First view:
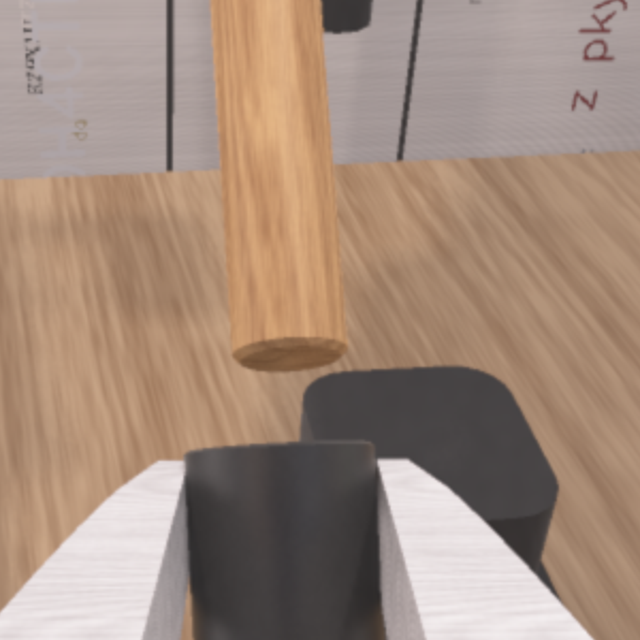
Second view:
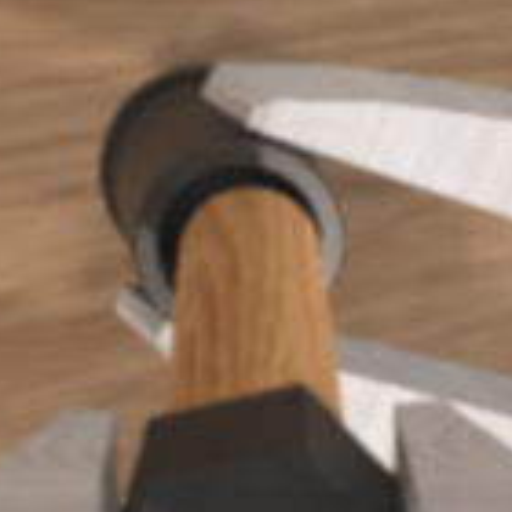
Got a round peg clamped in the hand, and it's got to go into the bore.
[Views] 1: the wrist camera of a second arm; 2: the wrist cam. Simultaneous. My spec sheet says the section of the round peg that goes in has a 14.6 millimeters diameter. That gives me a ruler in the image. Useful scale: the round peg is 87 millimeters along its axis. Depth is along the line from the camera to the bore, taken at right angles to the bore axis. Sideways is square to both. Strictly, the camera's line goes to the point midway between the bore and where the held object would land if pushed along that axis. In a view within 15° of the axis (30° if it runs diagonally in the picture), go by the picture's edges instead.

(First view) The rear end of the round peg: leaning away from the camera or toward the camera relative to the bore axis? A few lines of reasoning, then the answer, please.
Leading end at (290,359)
30 mm back along its center line: (274,135)
If it were straight, that would be at (277,123)
The difference has a component of 9.3 px away from the camera
At about 2.4 px/mm, that's 9.3 / 2.4 = 3.9 mm
Its rear end leans asin(3.9 / 30) = 7° that way, so its leading end points toward the camera
So: away
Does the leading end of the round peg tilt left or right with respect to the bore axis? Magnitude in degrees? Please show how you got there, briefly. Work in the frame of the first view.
Leading end at (290,359)
30 mm back along its center line: (274,135)
If it were straight, that would be at (277,123)
The difference has a component of 3.8 px left
At about 7.82 px/mm, that's 3.8 / 7.82 = 0.5 mm
Its rear end leans asin(0.5 / 30) = 1° that way, so its leading end points right
So: right, 1°
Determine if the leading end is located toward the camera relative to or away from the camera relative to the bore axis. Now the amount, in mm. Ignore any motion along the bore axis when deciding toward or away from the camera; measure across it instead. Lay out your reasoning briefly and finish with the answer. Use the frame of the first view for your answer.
The first view: leading end at (290,359), bore at (279,447)
The second view: leading end at (250,254), bore at (239,245)
Let g be the gap along the axis, d the offset away from the first view's camera, and s the offset to the right in the first view
s ≈ 2.0 mm
In the first view it looks 10.9 mm out along the axis: 1.0 g - 0.05 d = 10.9
In the second view it looks 0.6 mm across the axis (right is positive): -0.69 d + 0.72 s = 0.6
Solving: g = 11.0 mm, d = 1.2 mm
So: away, 1.2 mm
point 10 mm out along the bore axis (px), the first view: (274,367)
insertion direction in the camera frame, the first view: [0.05, 1.00, -0.05]
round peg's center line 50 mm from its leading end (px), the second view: (254,412)
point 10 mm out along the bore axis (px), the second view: (251,272)
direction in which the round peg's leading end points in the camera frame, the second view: [-0.03, -0.31, 0.95]
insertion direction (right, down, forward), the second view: [-0.15, -0.34, 0.93]
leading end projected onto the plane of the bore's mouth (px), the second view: (237,225)
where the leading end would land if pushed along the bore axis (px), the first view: (295,447)
